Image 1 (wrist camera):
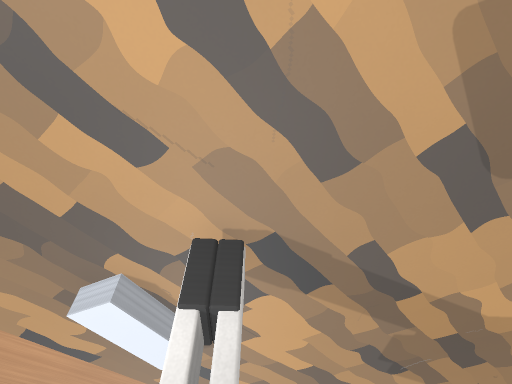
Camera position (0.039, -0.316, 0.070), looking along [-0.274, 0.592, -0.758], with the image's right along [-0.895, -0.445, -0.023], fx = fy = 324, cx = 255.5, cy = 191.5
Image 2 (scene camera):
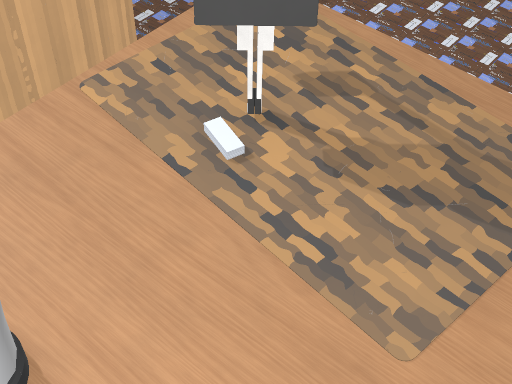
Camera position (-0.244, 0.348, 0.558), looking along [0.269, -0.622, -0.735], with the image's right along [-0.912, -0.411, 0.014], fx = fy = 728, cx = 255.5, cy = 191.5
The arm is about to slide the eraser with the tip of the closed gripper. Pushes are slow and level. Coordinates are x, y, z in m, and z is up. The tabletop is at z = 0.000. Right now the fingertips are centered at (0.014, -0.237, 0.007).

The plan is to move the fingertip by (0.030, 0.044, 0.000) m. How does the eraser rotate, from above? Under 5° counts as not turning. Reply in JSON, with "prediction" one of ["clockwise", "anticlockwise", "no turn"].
{"prediction": "anticlockwise"}
